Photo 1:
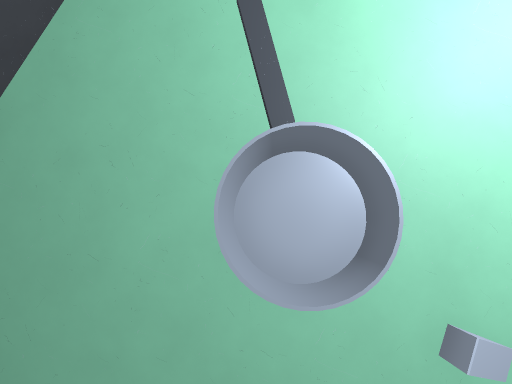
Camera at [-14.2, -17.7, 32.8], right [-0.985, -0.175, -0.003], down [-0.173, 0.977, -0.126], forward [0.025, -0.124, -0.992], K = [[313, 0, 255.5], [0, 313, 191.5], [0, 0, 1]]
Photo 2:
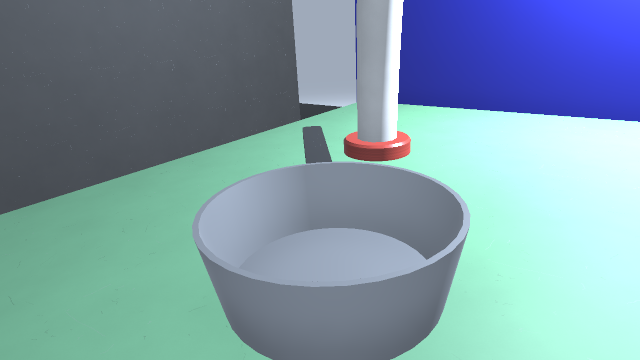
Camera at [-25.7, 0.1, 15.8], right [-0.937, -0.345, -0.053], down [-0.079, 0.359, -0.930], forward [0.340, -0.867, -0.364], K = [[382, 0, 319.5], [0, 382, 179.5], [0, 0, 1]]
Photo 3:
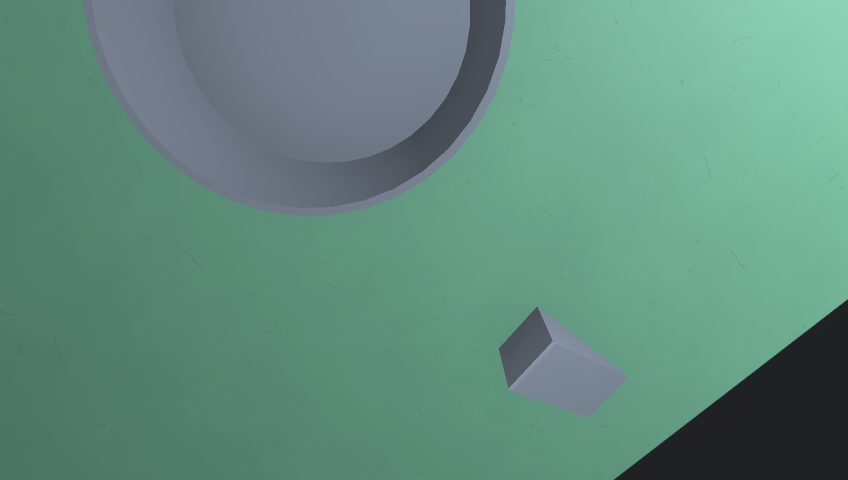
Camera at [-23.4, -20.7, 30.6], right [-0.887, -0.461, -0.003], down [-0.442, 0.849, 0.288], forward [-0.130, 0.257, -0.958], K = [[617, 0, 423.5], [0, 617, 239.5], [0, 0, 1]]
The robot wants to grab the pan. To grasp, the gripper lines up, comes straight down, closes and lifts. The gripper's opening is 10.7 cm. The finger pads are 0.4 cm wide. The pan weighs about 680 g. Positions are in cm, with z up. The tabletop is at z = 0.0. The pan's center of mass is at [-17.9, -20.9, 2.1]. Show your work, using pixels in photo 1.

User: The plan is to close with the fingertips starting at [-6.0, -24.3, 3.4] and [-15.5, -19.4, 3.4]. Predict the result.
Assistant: Open fingertips: [184, 148] and [273, 216]
Their height above the table: 3.4 cm
Way in: clear.
The fingers overlap it by 2.3 cm from their tips.
Width at the pads: 0.7 cm
Once gripped, the pads press on it about 15° from head-on.
Weight: about 680 g
Center of mass: [299, 206], 7.3 cm horizontally from the middle of where it's gripped
That's more twist than the pads can resist.
Answer: It swings in the fingers, since they grip too far from its center of mass.
